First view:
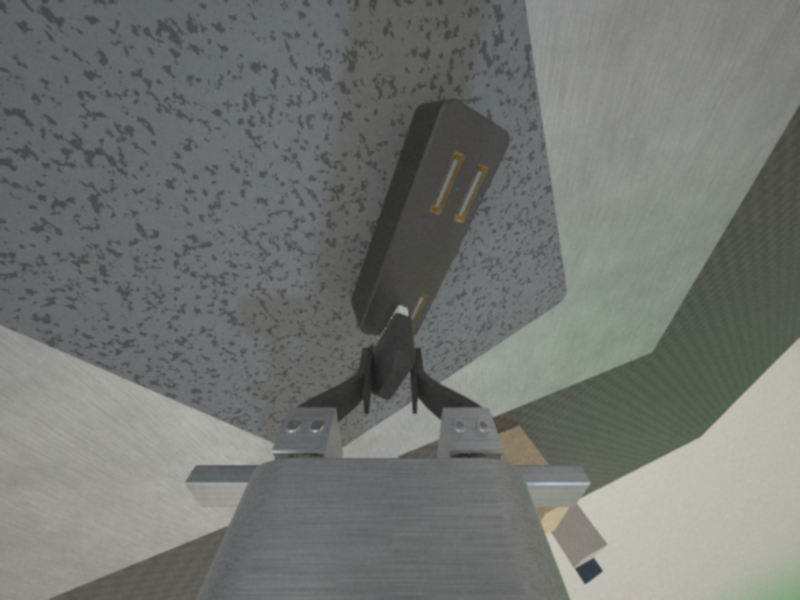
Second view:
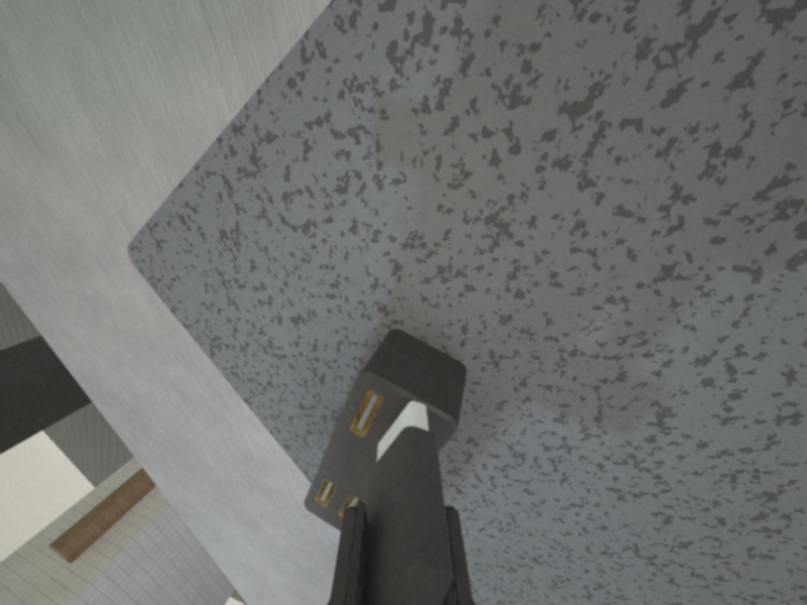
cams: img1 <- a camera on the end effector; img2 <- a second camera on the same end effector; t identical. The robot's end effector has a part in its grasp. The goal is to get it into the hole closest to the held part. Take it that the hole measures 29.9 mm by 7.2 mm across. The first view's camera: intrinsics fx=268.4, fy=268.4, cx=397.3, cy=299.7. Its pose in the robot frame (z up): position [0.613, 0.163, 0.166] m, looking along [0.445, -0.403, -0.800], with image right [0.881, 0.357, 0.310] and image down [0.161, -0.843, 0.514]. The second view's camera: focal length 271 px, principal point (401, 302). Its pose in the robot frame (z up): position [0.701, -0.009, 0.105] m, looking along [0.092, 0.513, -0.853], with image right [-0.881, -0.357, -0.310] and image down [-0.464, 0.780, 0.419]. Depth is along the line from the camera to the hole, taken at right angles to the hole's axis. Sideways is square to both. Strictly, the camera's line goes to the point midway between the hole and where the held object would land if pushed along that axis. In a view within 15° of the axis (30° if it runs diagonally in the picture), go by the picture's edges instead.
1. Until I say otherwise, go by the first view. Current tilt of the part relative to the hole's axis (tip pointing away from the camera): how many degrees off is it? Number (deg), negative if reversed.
11
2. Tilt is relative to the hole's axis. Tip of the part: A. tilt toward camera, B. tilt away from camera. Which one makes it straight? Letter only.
A
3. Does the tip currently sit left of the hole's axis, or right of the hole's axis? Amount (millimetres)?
left, 15.9 mm
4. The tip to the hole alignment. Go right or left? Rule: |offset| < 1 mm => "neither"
right
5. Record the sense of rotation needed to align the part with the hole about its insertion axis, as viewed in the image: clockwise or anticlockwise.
anticlockwise
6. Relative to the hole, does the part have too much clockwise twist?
Yes.
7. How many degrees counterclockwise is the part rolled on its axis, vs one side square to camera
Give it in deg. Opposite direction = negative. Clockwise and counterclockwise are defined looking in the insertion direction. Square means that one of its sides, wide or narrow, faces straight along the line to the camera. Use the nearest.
-25
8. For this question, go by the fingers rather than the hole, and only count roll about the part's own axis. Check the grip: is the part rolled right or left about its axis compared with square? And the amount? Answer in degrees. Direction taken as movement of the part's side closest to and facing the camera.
right, 27 deg
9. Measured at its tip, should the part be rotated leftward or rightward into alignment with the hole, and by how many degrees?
Leftward, 15°
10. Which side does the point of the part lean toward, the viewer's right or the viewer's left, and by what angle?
The viewer's right, 15°
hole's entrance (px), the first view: (415, 313)
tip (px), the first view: (393, 324)
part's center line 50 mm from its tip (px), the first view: (391, 385)
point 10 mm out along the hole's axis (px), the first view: (421, 322)
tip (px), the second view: (400, 426)
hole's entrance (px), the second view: (365, 414)
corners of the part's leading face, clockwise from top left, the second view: (411, 399), (427, 405), (391, 449), (377, 445)
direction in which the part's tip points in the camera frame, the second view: [0.00, -0.49, 0.87]
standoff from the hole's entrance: 3.2 mm
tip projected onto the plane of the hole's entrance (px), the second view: (403, 419)
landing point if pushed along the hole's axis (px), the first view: (391, 321)
